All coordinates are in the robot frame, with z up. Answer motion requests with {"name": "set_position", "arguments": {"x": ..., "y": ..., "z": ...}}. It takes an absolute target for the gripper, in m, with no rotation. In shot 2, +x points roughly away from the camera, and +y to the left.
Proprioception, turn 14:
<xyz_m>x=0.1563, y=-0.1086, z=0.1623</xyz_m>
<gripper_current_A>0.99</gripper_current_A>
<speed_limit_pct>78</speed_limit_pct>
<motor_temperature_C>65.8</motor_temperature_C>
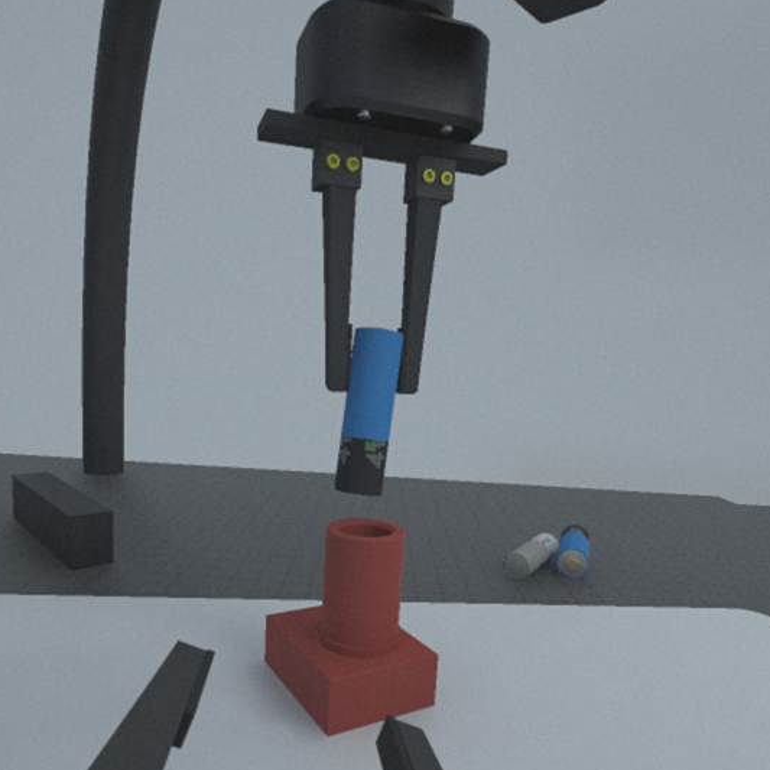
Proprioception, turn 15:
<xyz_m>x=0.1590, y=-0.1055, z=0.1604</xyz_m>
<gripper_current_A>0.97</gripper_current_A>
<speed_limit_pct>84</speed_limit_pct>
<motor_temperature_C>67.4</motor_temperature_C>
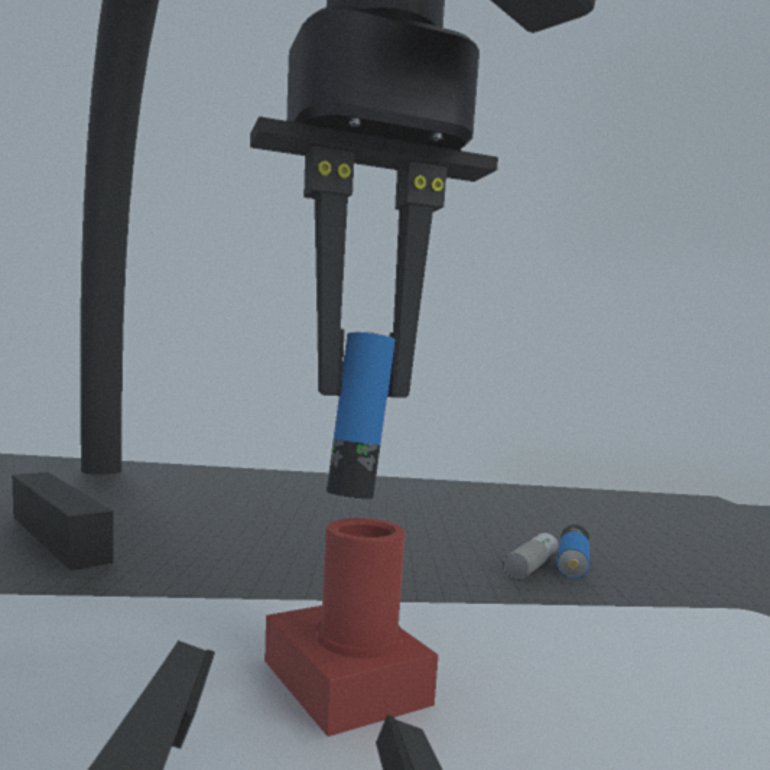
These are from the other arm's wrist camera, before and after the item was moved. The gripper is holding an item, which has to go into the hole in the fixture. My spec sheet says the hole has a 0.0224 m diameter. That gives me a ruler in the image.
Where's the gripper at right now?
x=0.1590, y=-0.1055, z=0.1604
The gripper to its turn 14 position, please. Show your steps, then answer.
Now at x=0.1590, y=-0.1055, z=0.1604
Move by x=-0.0027, y=-0.0031, z=0.0019
x: 0.1590 - 0.0027 = 0.1563
y: -0.1055 - 0.0031 = -0.1086
z: 0.1604 + 0.0019 = 0.1623
=> {"name": "set_position", "arguments": {"x": 0.1563, "y": -0.1086, "z": 0.1623}}
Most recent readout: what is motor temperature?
67.4 C
